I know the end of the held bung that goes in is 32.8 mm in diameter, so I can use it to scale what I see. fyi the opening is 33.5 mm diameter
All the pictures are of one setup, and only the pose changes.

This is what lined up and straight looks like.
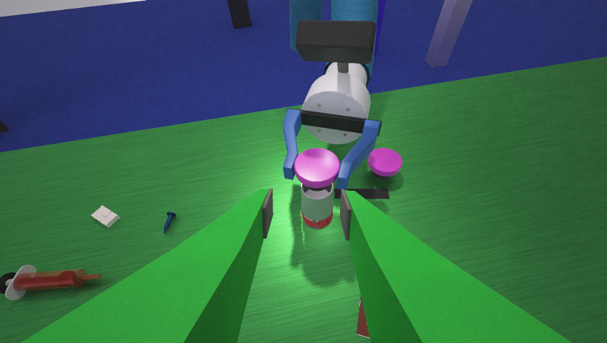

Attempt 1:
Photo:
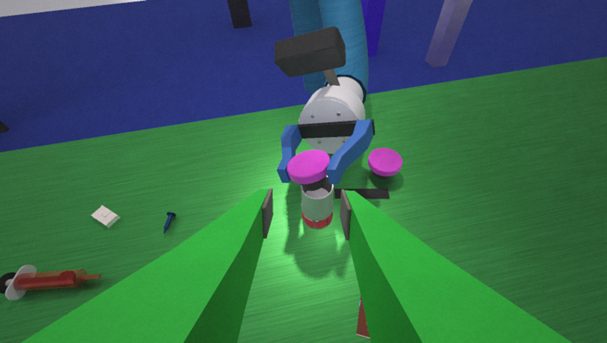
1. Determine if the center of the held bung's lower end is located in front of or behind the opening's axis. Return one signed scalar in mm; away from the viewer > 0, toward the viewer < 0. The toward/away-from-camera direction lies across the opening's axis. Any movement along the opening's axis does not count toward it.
1.5
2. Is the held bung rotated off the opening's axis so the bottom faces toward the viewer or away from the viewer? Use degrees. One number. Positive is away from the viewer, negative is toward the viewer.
-12.3
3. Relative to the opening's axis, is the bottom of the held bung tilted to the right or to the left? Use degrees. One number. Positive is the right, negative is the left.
12.5
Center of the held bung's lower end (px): (314, 182)
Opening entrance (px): (317, 185)
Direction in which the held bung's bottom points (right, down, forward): [0.25, 0.76, 0.60]

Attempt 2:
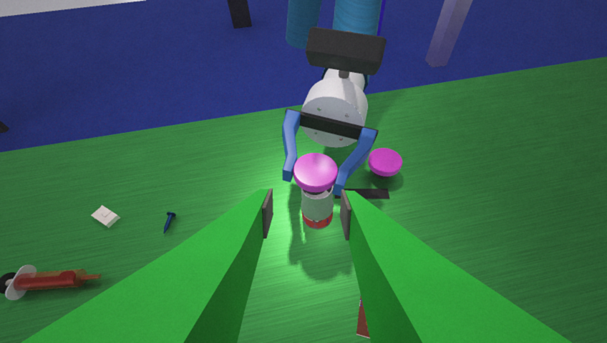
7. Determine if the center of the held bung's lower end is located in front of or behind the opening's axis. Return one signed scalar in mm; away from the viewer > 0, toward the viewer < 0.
0.7
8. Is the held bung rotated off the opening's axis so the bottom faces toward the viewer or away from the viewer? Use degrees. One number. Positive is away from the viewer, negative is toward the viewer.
0.6
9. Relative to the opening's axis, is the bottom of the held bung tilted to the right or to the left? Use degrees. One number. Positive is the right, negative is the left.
-2.3
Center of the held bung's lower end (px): (314, 184)
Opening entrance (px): (317, 185)
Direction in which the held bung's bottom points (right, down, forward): [0.00, 0.63, 0.78]

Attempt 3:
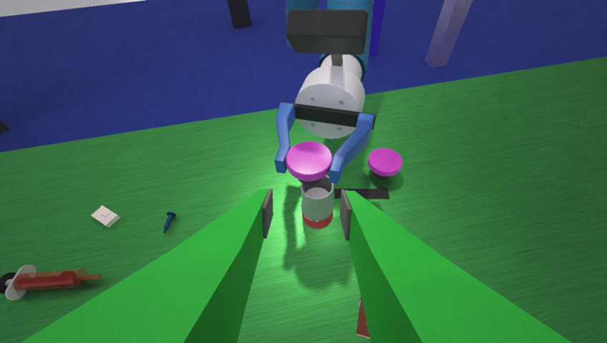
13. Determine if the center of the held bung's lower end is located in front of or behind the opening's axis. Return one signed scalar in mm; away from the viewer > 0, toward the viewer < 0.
2.5
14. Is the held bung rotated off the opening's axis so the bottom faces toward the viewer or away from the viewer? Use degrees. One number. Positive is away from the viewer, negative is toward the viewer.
0.0
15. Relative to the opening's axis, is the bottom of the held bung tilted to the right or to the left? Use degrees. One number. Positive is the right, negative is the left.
0.0
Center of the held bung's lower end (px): (309, 174)
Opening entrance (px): (317, 185)
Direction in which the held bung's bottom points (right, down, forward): [0.04, 0.63, 0.77]

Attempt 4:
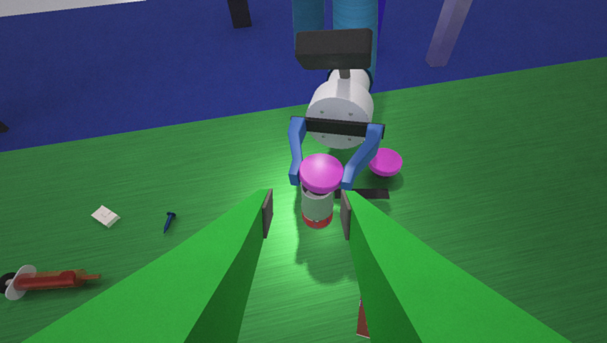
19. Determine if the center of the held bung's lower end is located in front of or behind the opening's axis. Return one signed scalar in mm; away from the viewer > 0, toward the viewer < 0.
-1.1
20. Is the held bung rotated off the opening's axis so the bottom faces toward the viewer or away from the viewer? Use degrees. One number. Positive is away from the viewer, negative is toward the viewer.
1.4
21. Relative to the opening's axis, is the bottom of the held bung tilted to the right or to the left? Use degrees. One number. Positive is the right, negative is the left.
-5.0
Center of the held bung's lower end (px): (319, 185)
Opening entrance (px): (317, 185)
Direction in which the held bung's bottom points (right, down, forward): [-0.04, 0.61, 0.79]

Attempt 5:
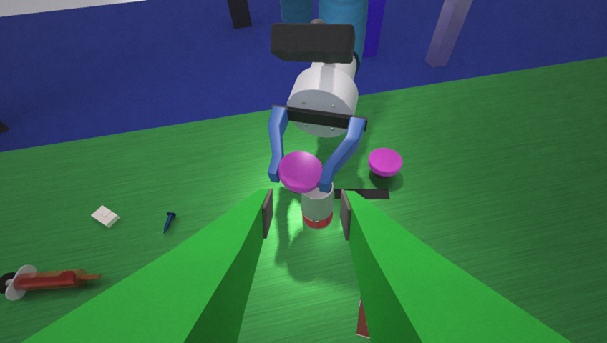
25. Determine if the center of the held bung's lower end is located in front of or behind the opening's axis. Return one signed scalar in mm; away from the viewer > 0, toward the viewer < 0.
3.4
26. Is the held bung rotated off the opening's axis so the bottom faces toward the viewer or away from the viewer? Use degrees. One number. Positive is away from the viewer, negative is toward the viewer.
7.5
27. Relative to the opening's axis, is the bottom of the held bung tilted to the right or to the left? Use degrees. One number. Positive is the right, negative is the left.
-11.2
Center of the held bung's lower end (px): (297, 182)
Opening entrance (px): (317, 185)
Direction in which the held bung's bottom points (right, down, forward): [-0.16, 0.53, 0.83]

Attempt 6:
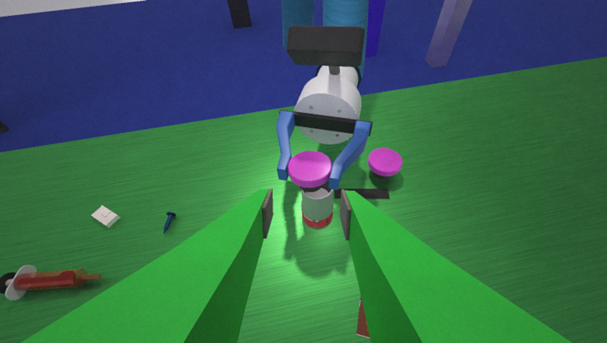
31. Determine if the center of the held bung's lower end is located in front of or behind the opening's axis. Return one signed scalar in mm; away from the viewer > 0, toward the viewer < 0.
3.1
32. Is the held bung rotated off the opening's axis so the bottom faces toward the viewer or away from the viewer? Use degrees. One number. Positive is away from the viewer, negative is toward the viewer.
-3.9
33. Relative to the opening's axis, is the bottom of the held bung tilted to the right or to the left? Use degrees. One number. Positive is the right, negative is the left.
1.1
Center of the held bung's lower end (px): (310, 182)
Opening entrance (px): (317, 185)
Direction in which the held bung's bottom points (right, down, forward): [0.06, 0.68, 0.73]

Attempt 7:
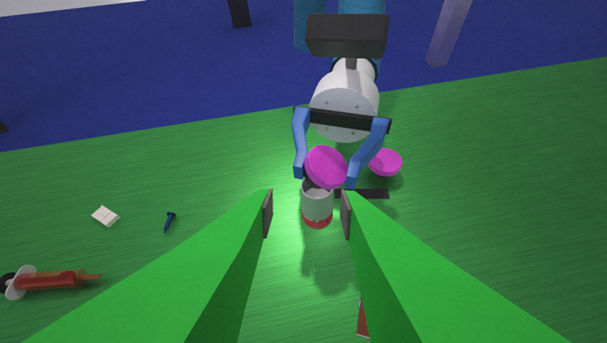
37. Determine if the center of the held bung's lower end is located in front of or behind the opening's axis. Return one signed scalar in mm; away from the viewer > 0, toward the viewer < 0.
-1.9
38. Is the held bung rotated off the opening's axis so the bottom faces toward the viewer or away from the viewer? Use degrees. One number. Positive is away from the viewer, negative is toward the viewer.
7.3
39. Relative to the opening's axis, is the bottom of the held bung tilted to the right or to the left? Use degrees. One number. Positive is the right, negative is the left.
-29.8
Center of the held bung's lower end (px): (315, 176)
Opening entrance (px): (317, 185)
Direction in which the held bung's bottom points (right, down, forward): [-0.46, 0.47, 0.76]
